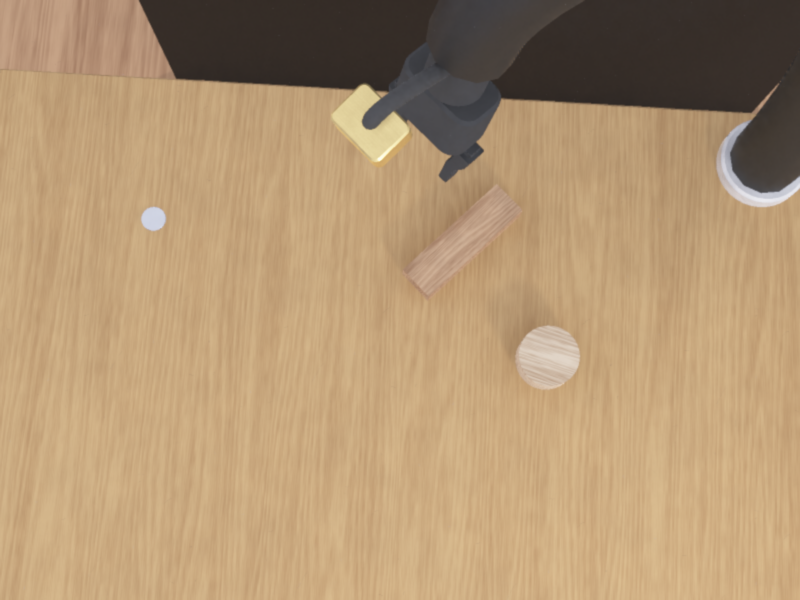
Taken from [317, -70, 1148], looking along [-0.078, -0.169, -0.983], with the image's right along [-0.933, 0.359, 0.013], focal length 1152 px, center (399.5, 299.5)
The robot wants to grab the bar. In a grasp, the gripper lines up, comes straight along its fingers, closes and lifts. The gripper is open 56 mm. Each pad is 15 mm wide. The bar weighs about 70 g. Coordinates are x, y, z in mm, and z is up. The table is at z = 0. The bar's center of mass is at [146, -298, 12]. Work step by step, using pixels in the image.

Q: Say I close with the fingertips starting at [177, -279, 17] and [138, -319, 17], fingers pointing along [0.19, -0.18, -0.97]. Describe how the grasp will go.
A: Open fingertips: [441, 268] and [462, 219]
Their height above the table: 17 mm
Way in: a finger hits the bar at [449, 272].
Answer: A finger hits the bar on the way in.
